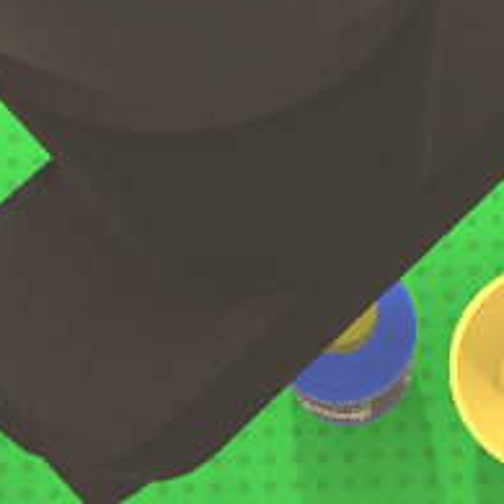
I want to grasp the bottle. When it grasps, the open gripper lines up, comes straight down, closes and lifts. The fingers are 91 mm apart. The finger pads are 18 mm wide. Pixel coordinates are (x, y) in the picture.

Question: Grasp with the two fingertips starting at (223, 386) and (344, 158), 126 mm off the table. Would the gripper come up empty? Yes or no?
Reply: Yes
